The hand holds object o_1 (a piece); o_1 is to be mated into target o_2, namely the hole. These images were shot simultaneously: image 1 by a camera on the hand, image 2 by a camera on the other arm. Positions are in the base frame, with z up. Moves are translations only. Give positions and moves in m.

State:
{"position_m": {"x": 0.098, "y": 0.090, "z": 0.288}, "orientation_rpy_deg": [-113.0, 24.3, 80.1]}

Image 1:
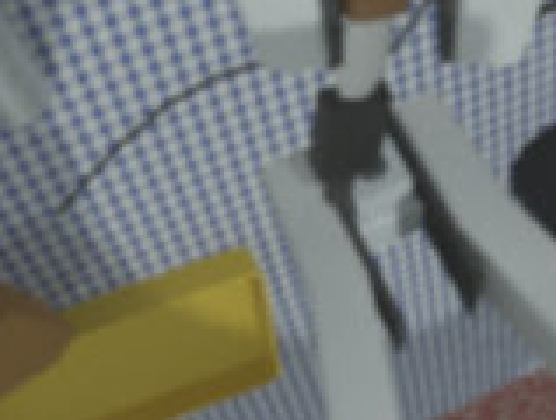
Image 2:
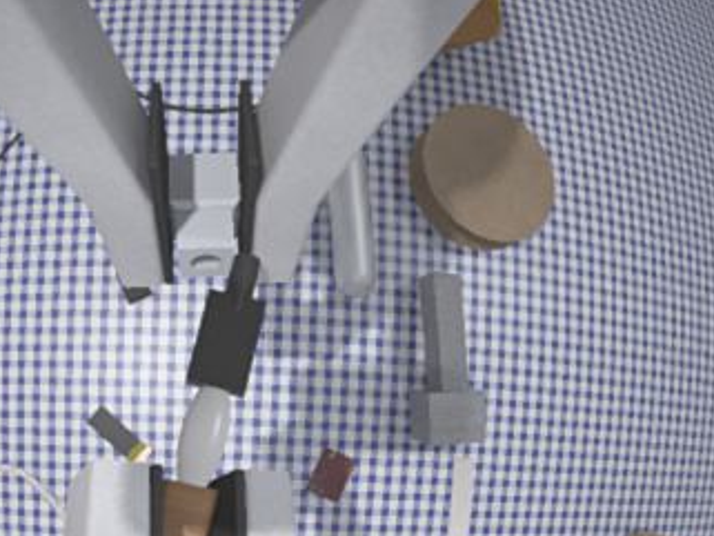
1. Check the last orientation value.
[-113.0, 24.3, 80.1]
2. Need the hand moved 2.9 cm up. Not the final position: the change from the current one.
{"x": 0.000, "y": 0.000, "z": 0.029}
